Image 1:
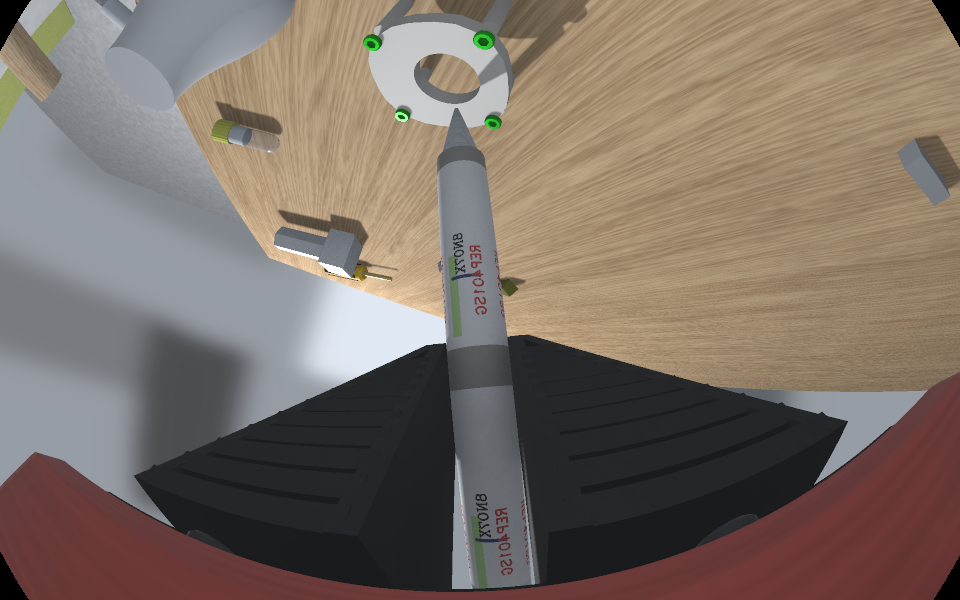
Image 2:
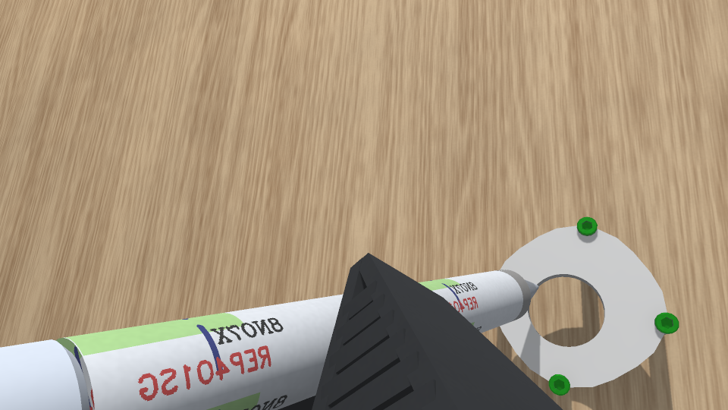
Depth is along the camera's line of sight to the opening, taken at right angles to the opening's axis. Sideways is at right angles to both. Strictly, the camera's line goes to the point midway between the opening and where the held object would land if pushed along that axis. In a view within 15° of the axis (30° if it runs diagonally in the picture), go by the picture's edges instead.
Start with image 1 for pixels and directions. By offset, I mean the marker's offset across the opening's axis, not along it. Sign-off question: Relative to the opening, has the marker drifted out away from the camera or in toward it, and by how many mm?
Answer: Out away from the camera, 6.7 mm
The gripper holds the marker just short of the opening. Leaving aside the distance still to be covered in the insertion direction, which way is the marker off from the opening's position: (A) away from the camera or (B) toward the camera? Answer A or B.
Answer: A
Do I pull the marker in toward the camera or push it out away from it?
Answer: Pull it in toward the camera, 6.7 mm.
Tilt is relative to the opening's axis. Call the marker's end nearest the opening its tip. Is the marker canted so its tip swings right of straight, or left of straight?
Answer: Left
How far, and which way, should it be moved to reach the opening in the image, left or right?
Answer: 6.8 mm left
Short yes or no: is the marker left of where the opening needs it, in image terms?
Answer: No
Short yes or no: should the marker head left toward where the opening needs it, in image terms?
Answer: Yes
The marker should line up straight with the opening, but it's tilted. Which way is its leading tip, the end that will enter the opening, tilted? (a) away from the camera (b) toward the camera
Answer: a
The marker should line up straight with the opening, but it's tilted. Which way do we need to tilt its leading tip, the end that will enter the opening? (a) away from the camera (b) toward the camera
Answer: b
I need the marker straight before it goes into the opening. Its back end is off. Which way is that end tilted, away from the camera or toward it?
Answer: Toward the camera.
